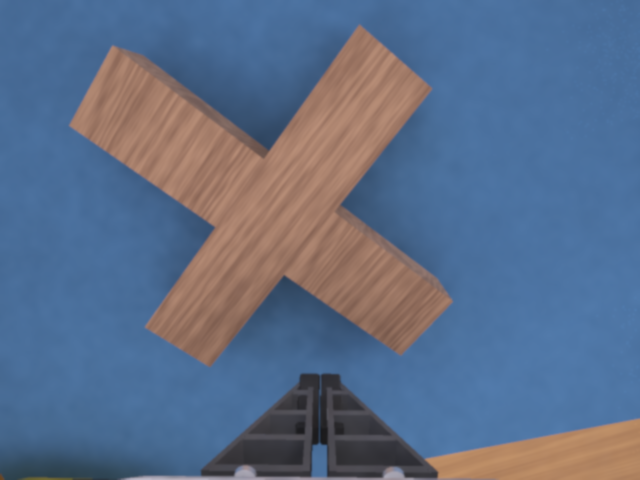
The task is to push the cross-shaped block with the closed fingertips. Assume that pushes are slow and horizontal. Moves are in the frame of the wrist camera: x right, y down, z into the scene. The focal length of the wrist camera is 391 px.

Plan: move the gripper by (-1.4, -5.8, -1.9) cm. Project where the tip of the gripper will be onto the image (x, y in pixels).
(275, 224)

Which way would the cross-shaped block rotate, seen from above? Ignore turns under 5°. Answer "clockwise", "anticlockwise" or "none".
none
